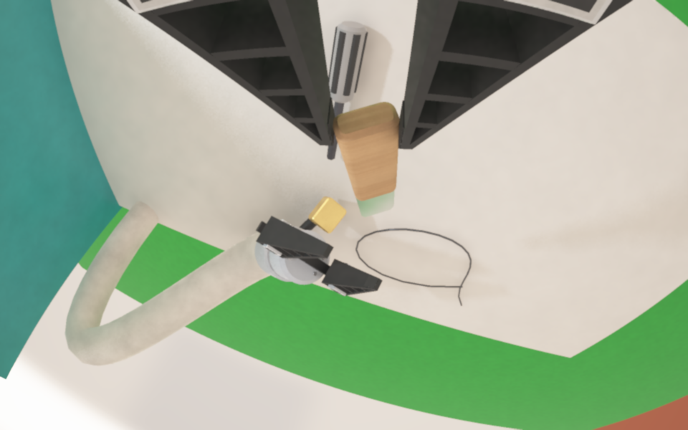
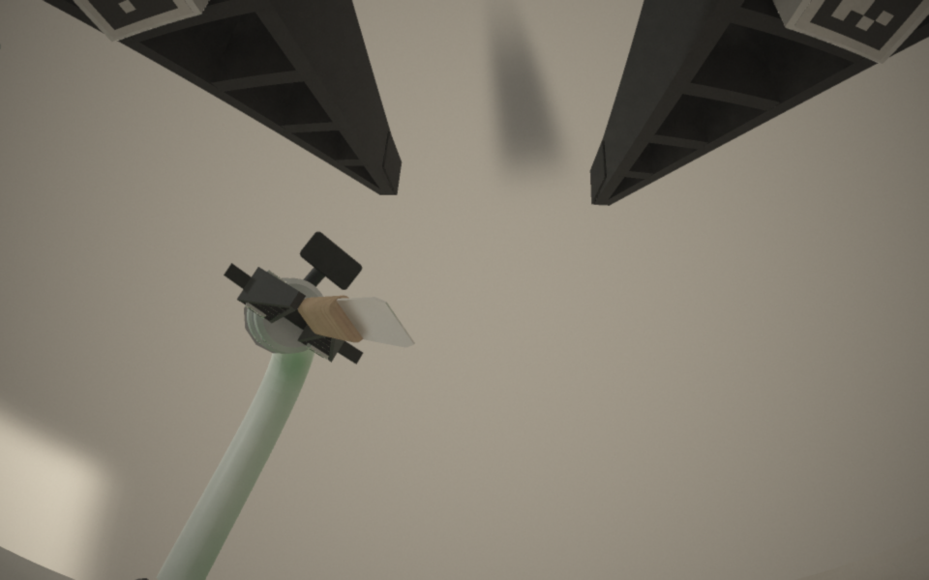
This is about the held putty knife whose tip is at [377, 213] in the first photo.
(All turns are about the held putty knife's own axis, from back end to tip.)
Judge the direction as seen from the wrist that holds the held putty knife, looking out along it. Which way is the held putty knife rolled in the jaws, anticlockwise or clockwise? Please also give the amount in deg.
20° anticlockwise
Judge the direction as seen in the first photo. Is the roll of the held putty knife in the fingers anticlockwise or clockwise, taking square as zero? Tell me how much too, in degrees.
20° anticlockwise
